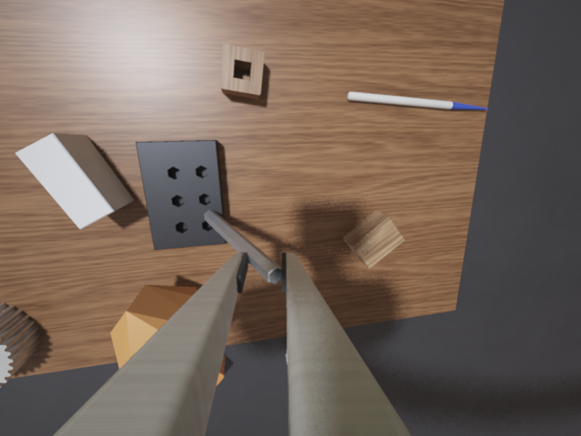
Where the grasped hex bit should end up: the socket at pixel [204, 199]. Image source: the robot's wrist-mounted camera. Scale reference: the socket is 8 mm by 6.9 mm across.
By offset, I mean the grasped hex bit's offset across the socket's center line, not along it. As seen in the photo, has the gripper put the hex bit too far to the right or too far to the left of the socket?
It has put it too far to the right.
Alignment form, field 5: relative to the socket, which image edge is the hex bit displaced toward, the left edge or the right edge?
Right edge
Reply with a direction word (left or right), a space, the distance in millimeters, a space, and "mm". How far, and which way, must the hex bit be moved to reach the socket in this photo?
left 3 mm
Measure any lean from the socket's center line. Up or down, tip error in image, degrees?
Up 4°
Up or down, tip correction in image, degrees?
Down 4°
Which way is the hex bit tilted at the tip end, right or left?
Left
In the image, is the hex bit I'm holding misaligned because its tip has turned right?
No
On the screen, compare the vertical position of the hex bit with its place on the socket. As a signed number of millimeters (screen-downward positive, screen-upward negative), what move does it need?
-9 mm
